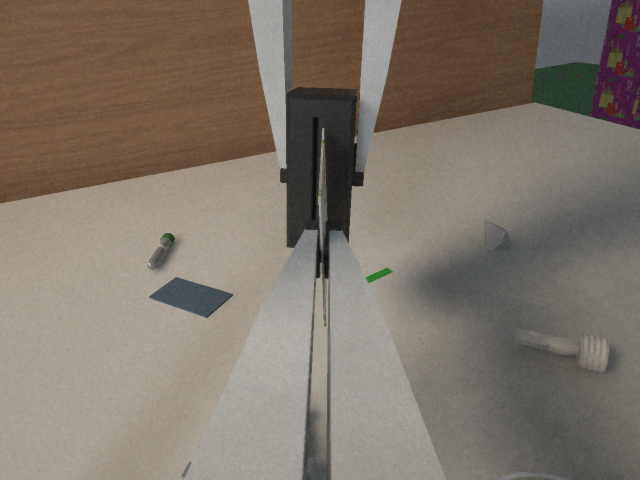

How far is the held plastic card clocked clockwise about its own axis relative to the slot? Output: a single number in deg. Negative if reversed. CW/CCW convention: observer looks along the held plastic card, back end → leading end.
-3
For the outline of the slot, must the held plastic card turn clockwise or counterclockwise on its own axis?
Clockwise
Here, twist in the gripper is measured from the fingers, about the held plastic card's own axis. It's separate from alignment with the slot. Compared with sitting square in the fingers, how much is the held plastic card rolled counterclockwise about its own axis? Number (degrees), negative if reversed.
3
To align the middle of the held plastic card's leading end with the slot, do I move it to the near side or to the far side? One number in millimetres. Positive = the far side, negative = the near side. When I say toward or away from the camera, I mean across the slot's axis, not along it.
-1.3
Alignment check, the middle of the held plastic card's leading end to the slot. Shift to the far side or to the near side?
Near side
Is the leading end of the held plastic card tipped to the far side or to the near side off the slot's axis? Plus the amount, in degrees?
Near side, 5 deg
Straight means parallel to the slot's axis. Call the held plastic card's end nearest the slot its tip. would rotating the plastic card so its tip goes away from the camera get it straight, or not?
yes
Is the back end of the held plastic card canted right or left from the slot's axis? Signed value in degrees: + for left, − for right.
-5
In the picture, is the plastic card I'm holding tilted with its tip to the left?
Yes
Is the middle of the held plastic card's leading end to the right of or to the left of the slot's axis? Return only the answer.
Right
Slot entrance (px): x=314, y=172
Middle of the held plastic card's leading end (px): x=325, y=179
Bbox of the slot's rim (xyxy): [311, 119, 317, 220]
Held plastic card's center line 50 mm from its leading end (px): x=323, y=221
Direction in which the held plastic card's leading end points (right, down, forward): [0.02, -0.48, 0.88]
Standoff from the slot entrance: 2.9 mm
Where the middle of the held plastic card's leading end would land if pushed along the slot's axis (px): x=325, y=178
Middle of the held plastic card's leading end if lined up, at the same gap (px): x=314, y=173
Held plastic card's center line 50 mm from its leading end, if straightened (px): x=316, y=210
